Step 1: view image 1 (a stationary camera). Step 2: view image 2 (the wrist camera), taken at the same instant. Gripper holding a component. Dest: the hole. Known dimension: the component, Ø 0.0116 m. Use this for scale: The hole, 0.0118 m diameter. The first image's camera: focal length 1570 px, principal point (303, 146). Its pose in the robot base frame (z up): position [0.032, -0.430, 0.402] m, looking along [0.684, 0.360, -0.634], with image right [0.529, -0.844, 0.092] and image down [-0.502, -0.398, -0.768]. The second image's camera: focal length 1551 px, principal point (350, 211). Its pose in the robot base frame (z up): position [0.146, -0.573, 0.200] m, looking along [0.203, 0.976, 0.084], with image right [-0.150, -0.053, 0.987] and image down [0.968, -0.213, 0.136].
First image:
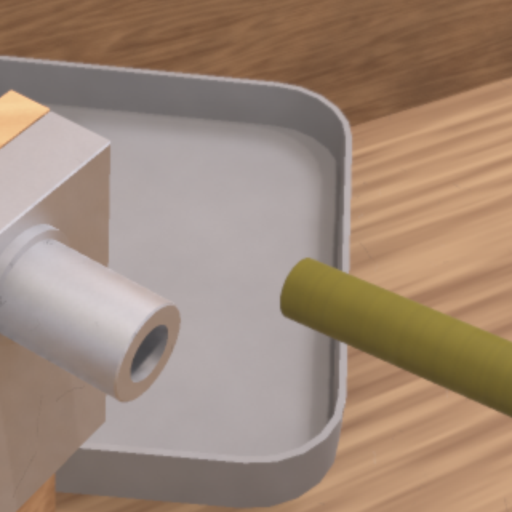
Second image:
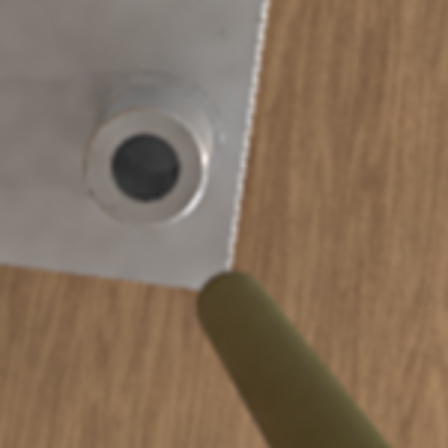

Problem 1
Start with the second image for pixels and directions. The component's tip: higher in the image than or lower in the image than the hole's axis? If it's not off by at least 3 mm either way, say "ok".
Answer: lower
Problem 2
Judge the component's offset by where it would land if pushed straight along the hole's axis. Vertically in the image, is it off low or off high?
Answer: Low
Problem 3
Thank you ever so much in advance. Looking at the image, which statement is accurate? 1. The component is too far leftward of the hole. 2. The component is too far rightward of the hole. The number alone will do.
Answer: 2
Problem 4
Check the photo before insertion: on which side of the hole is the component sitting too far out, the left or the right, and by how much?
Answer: The right, 14.6 mm
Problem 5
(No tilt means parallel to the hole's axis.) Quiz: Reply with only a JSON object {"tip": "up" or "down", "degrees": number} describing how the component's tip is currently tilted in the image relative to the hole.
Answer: {"tip": "down", "degrees": 2}
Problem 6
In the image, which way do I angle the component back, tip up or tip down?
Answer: Tip up
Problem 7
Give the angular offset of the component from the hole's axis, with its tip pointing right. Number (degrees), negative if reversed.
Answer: -10
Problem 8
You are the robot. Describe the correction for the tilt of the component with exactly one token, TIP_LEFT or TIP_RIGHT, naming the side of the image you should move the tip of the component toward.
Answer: TIP_RIGHT
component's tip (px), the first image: (298, 287)
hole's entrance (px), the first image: (149, 353)
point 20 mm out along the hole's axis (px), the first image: (239, 403)
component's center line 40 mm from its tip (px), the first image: (492, 371)
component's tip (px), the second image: (231, 305)
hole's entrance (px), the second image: (145, 168)
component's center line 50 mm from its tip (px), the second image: (291, 394)
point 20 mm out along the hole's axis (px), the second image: (135, 192)
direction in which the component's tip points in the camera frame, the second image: [-0.22, -0.17, 0.96]
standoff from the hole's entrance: 20.9 mm
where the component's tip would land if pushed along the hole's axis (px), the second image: (234, 272)
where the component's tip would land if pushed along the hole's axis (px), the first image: (203, 239)
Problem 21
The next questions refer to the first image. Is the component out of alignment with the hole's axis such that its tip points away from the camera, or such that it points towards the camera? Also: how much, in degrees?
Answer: away, 10°
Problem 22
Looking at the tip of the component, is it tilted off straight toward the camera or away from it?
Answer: Away
